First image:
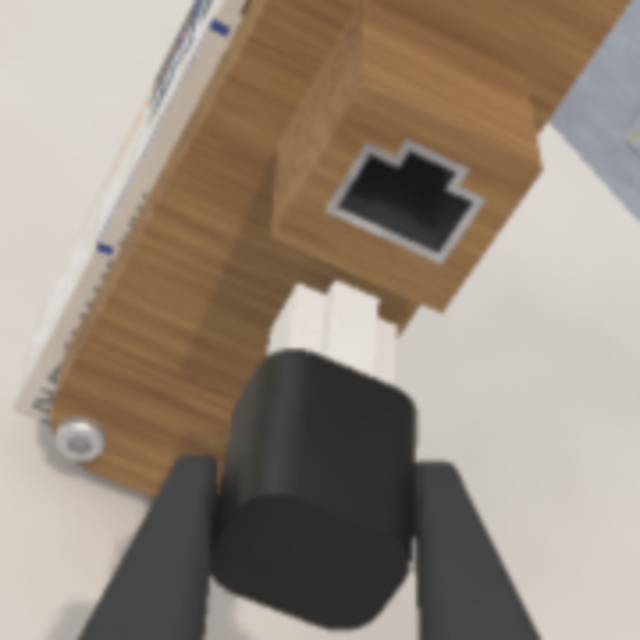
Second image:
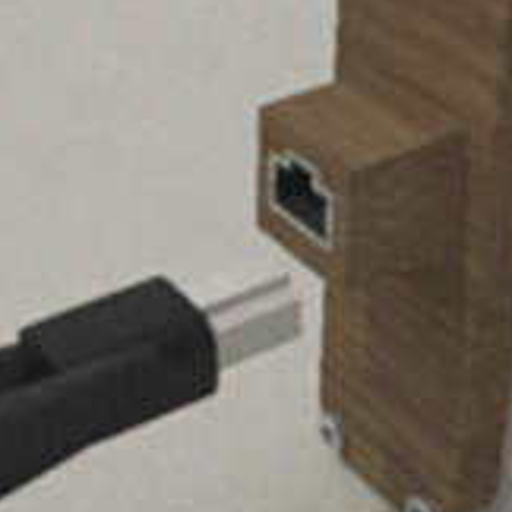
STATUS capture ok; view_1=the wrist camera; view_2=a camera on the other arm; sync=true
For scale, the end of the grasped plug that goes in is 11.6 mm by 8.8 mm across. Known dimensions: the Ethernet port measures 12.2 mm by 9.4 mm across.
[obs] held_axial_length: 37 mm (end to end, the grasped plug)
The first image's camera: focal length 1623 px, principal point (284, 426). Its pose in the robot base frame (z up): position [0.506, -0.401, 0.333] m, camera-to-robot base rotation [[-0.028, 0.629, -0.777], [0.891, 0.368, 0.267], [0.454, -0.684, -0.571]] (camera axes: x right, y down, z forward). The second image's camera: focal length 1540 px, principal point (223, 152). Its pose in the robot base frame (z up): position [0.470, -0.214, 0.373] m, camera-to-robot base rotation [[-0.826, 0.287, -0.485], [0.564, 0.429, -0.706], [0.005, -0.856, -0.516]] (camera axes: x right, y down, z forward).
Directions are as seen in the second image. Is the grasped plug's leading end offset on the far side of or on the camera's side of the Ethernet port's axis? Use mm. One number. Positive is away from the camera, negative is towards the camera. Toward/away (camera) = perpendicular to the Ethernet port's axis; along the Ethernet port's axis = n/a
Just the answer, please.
10.1
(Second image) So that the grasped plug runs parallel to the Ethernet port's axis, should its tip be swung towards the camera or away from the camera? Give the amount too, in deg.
3 degrees away
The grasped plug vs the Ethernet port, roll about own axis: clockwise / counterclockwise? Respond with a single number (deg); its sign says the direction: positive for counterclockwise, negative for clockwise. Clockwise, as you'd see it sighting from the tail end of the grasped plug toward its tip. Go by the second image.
2
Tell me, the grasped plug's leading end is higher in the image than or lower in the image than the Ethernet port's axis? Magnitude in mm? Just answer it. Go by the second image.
11.3 mm lower
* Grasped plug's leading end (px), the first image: (334, 326)
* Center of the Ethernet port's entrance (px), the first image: (405, 204)
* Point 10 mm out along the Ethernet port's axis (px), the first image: (407, 257)
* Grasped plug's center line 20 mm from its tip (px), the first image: (321, 446)
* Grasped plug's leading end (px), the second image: (280, 296)
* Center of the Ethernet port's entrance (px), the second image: (300, 200)
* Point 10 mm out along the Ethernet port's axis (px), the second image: (240, 223)
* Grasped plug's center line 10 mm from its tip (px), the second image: (219, 321)
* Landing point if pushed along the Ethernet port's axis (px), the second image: (296, 290)
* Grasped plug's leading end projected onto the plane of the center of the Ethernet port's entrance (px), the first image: (334, 311)
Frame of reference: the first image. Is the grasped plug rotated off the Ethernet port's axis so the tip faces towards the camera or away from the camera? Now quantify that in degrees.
0 degrees
